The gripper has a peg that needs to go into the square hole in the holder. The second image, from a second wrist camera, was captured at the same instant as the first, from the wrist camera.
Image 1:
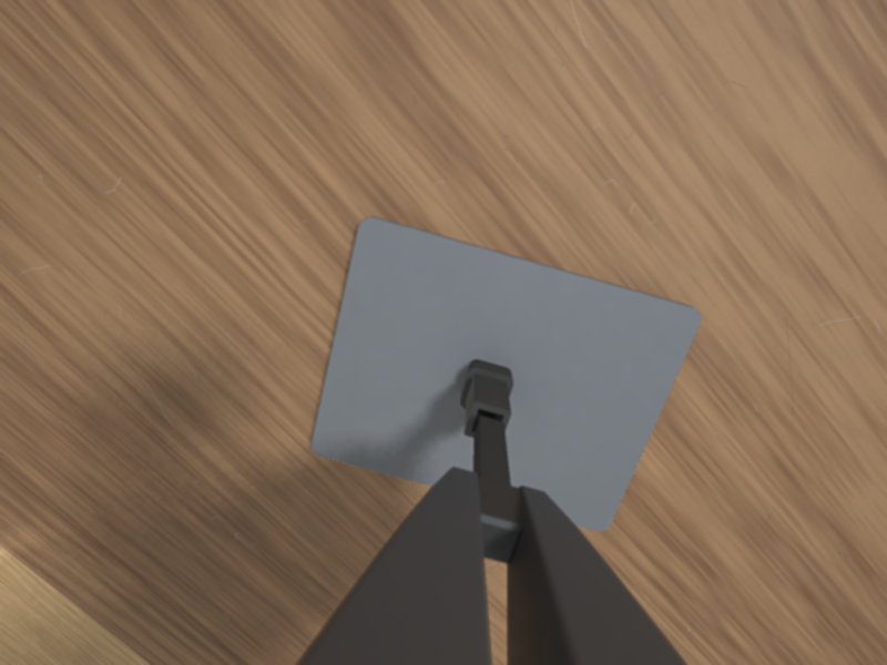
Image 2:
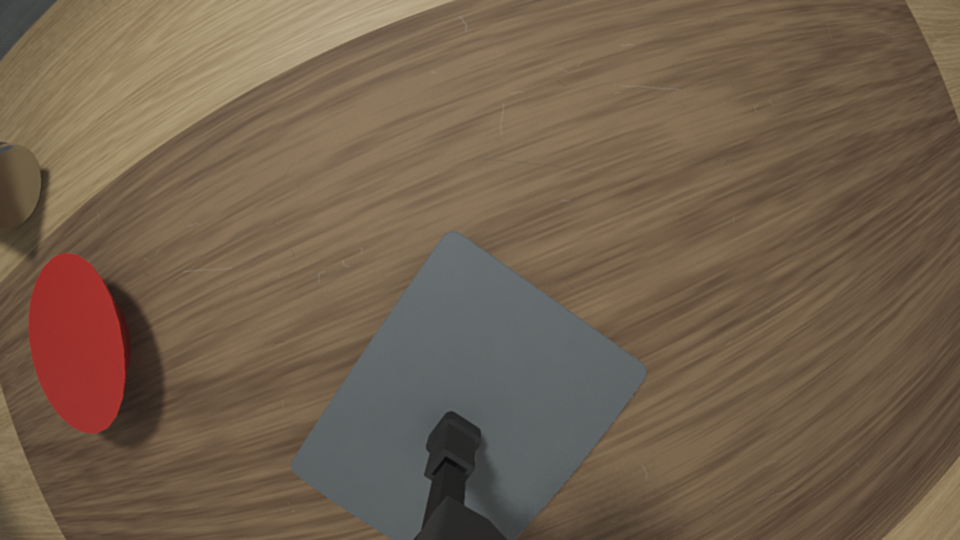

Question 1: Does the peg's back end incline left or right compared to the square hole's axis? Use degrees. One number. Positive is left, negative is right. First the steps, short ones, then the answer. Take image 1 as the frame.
Tip at (488, 429)
30 mm back along its center line: (491, 489)
If it were straight, that would be at (491, 489)
The difference has a component of 0.5 px right
At about 4.24 px/mm, that's 0.5 / 4.24 = 0.1 mm
Its back end leans asin(0.1 / 30) = 0° that way
=> 0
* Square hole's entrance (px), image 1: (487, 423)
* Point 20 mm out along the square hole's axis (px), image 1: (488, 459)
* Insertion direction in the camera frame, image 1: [0.06, -0.30, 0.95]
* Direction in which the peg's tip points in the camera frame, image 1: [0.06, -0.30, 0.95]
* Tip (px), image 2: (449, 476)
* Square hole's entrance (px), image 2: (449, 472)
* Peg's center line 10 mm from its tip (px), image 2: (446, 492)
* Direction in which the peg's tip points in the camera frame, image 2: [0.00, 0.01, 1.00]
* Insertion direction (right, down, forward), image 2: [0.00, 0.00, 1.00]
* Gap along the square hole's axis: 3.5 mm
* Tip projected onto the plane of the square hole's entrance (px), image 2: (449, 471)
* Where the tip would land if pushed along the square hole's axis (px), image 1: (488, 423)
